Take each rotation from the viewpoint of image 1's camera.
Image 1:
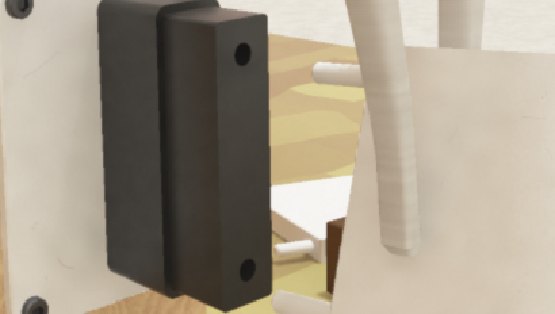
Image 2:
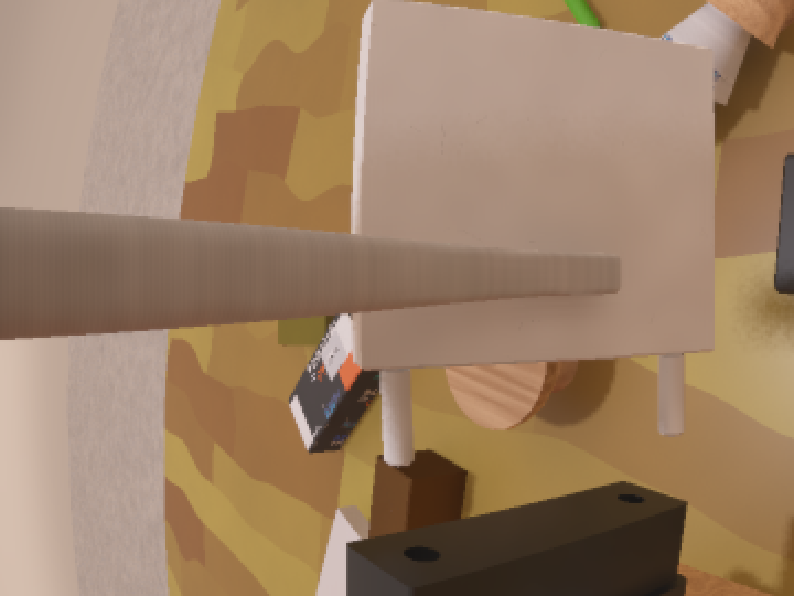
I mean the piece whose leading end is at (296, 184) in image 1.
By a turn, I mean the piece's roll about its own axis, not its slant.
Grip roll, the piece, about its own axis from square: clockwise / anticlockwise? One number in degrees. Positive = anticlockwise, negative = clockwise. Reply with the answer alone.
-23.8
